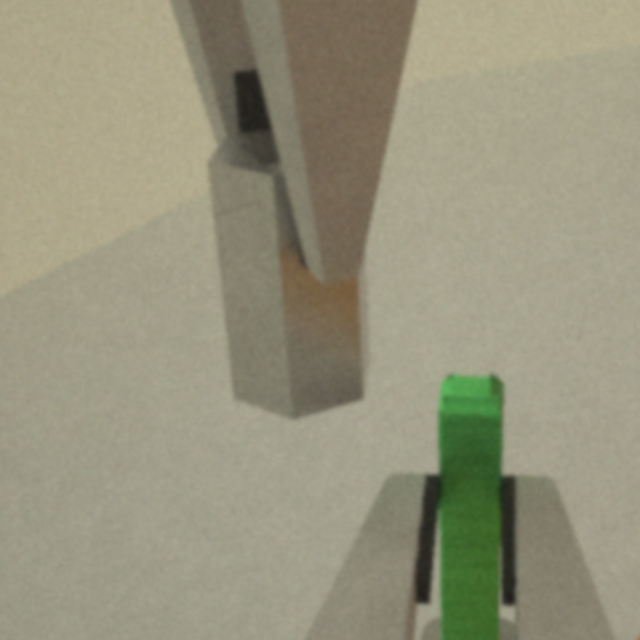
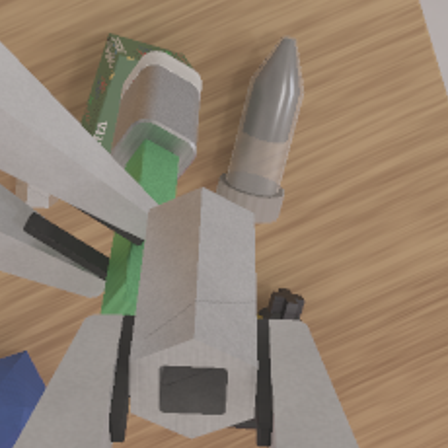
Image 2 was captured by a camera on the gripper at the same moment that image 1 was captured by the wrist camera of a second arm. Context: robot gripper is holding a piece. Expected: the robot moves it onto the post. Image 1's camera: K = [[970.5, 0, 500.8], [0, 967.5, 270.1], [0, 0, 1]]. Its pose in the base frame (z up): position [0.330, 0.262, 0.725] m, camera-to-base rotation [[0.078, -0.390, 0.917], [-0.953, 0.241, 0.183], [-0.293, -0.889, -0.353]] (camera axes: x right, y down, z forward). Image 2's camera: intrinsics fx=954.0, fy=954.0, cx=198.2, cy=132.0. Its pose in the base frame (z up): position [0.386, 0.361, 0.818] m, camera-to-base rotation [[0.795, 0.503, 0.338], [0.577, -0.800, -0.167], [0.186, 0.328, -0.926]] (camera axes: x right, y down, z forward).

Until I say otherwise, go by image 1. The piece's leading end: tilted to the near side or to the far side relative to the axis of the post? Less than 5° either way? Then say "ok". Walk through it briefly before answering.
Leading end at [304, 381]
20 mm back along its center line: [295, 257]
If it were straight, that would be at [294, 257]
The difference has a component of 0.1 px to the near side
At about 3.02 px/mm, that's 0.1 / 3.02 = 0.0 mm
Its tail end leans asin(0.0 / 20) = 0° that way
So: ok
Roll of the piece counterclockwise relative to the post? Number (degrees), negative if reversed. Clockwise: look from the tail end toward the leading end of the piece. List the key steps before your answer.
Across its leading end, its midline runs from [238, 399] to [366, 364]
Matched to the post, that would run from [237, 380] to [372, 382]
So it's rolled about 32° counterclockwise
So: +32
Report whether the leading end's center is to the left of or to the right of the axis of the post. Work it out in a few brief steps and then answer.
Leading end at [304, 381], post at [471, 385]
Gap along the axis ≈ 0.5 mm
Pushed straight on, it lands at [305, 384]
Its miss has a component of 166.5 px left
Scale that way ≈ 6.86 px/mm
Offset = 166.5 / 6.86 = 24.3 mm
So: Left
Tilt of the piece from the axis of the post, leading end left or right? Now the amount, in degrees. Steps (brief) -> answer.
Leading end at [304, 381]
20 mm back along its center line: [295, 257]
If it were straight, that would be at [294, 257]
The difference has a component of 0.6 px right
At about 7.4 px/mm, that's 0.6 / 7.4 = 0.1 mm
Its tail end leans asin(0.1 / 20) = 0° that way
So: 0°
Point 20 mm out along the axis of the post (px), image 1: [472, 262]
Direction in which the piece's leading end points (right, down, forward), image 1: [-0.02, 0.90, 0.43]
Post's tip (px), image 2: [132, 316]
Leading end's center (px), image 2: [200, 234]
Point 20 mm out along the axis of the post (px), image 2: [121, 399]
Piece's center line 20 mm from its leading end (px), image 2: [196, 314]
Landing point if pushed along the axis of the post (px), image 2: [201, 232]
